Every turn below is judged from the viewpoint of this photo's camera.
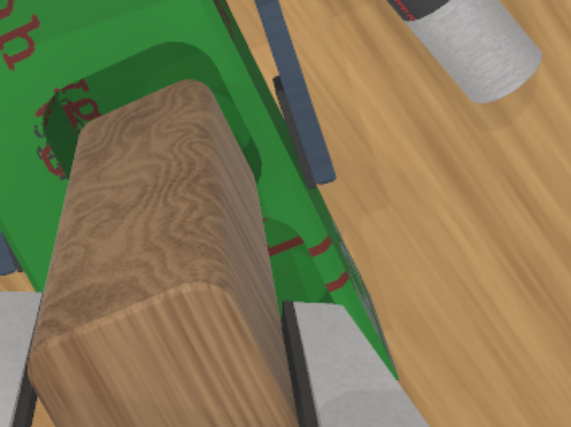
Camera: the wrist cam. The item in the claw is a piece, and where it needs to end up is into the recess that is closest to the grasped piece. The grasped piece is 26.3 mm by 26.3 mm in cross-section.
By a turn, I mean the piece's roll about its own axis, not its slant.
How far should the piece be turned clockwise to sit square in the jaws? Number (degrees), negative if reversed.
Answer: 26.8

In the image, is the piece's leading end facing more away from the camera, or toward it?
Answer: Away
